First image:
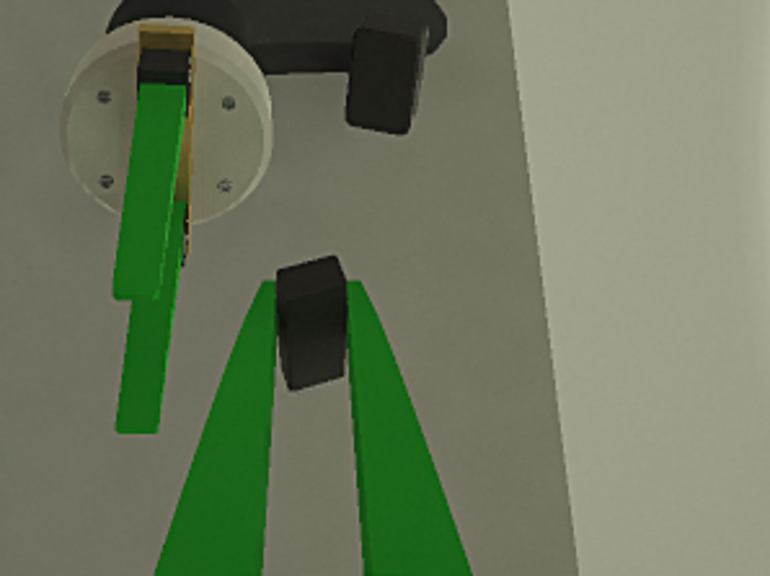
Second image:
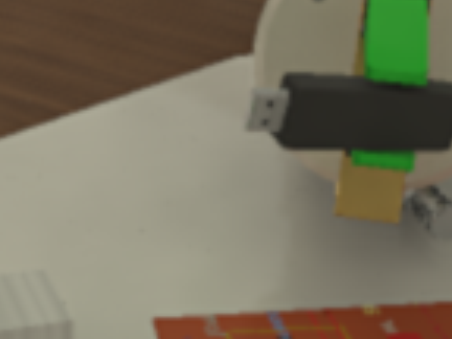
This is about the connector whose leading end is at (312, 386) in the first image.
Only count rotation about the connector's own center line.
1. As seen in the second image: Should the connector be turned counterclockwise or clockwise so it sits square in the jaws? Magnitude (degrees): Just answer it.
Counterclockwise, 17°
